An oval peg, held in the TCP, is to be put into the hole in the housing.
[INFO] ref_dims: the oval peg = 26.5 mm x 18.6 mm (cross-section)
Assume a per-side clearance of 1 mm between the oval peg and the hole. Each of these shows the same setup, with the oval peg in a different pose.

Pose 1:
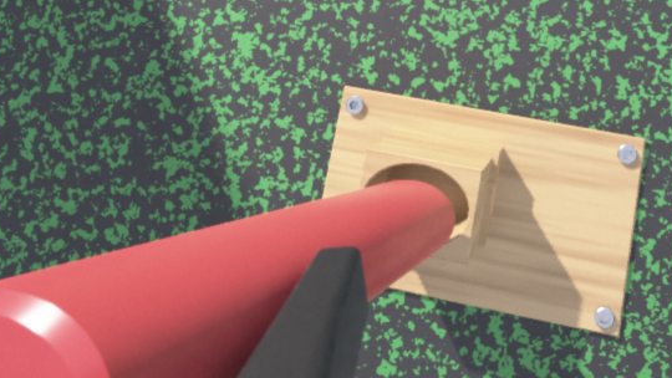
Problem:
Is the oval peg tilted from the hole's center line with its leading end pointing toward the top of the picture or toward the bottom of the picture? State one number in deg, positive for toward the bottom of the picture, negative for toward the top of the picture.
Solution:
6

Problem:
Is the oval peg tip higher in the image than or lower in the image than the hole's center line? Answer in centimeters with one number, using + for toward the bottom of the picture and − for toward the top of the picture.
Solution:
0.10

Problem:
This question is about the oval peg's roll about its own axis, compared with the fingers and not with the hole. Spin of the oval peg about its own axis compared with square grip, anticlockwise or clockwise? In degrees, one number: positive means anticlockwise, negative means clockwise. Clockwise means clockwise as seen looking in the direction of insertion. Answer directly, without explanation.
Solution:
-1

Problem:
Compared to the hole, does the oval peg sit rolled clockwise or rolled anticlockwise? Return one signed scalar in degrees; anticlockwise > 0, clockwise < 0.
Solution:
14
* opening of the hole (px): [415, 205]

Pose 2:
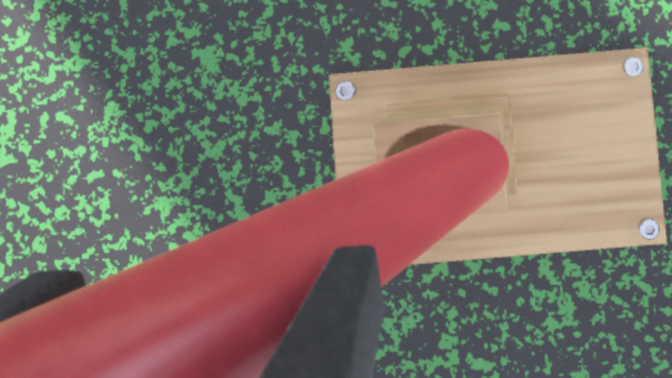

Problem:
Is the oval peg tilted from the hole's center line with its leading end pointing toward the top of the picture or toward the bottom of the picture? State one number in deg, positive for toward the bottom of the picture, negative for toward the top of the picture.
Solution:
-3

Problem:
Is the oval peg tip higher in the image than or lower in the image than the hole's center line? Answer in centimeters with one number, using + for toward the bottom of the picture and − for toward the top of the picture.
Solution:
-0.09

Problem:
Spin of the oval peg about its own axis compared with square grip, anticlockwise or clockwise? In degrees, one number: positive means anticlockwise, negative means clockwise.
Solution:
19

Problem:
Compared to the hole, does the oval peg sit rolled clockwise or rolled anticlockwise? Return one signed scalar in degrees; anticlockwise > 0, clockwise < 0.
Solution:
18
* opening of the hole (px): [439, 167]

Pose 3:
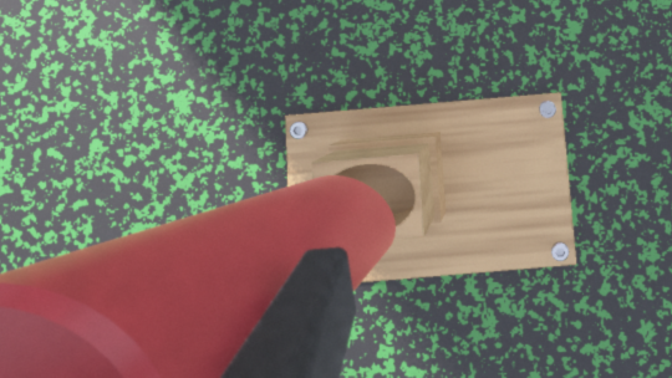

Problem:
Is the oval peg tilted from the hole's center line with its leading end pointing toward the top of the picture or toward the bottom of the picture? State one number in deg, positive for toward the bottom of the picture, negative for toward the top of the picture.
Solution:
7

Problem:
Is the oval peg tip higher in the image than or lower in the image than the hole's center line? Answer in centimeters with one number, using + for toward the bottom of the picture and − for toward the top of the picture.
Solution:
-0.28

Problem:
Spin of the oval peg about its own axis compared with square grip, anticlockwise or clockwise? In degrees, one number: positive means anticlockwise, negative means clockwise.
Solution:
-30

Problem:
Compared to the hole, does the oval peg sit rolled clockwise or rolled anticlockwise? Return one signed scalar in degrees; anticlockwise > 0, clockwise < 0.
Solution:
-30
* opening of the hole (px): [366, 199]

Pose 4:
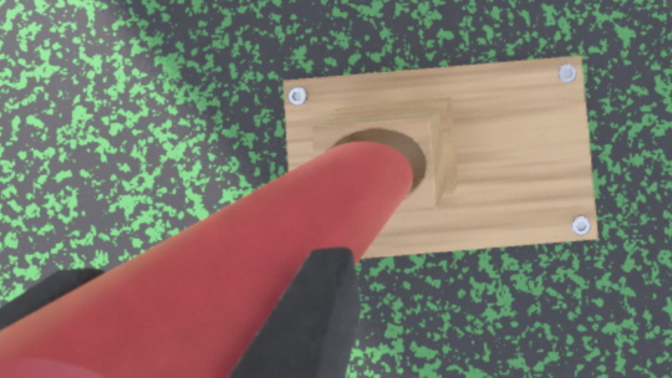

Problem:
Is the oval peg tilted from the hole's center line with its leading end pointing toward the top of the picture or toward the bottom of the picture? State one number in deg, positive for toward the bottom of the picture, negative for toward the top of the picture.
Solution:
0

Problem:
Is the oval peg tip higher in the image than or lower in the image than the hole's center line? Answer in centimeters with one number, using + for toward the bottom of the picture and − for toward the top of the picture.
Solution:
0.00

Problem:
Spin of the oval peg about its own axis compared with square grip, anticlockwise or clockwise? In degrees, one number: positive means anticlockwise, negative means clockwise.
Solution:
0

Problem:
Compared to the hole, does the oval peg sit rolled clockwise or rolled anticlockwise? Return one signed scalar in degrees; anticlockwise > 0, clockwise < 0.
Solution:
0
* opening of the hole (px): [373, 167]

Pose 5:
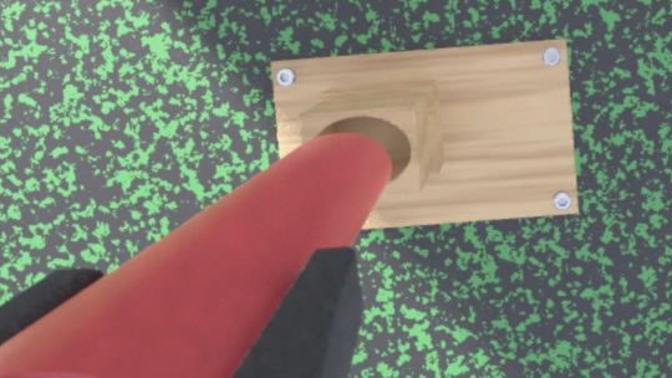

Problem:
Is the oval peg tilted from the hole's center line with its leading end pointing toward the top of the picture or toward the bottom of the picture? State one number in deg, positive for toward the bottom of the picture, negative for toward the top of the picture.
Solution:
4

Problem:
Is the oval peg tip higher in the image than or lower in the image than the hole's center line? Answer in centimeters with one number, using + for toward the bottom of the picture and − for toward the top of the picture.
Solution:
-0.08

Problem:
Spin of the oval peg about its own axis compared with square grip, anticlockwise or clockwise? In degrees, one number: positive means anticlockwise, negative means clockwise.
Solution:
0

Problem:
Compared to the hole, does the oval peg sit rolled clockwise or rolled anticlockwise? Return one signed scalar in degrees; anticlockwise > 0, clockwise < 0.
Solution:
0
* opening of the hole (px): [359, 153]

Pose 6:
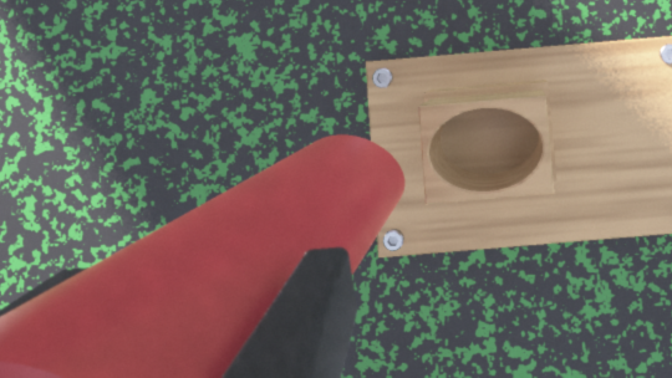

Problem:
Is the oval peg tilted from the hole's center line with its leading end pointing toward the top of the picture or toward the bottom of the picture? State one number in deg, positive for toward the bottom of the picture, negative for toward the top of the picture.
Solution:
-2

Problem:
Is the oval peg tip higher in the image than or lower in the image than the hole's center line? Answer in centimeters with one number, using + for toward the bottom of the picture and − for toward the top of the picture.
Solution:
0.58

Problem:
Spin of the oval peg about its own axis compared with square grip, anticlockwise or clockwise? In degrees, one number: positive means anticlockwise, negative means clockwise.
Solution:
-24

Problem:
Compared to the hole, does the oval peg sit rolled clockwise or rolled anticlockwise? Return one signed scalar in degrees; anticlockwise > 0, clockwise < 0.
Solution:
-24
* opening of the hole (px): [485, 149]

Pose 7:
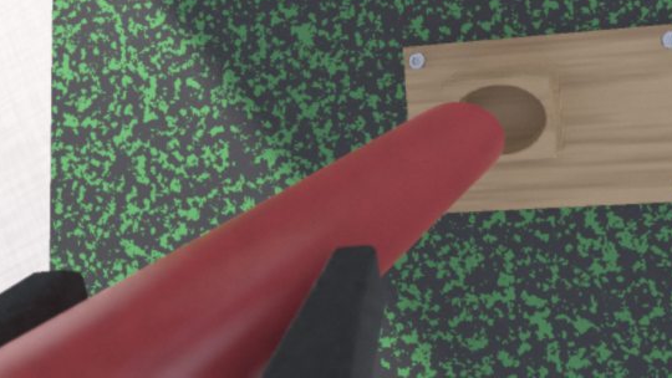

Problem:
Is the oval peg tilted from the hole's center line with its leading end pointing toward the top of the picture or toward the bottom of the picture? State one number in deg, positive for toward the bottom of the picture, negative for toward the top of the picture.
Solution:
-9

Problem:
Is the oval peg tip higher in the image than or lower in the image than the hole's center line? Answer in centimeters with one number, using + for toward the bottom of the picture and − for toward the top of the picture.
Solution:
0.04

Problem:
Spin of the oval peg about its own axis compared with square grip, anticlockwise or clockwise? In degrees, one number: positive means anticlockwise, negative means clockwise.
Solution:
13

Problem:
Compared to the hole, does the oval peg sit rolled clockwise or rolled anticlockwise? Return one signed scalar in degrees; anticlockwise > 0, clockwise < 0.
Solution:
11
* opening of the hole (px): [497, 120]

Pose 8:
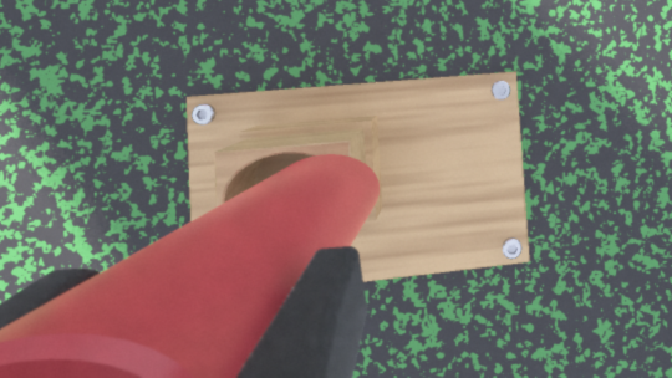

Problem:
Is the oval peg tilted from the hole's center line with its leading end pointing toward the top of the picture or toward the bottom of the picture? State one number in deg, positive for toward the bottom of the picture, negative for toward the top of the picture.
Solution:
2

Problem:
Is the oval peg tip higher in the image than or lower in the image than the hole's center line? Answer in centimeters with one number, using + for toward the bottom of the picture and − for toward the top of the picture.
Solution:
-0.09

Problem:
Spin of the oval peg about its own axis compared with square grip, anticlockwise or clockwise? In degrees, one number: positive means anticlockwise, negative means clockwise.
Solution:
0

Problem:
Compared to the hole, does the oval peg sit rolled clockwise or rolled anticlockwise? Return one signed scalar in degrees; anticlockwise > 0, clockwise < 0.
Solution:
1
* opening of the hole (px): [284, 196]
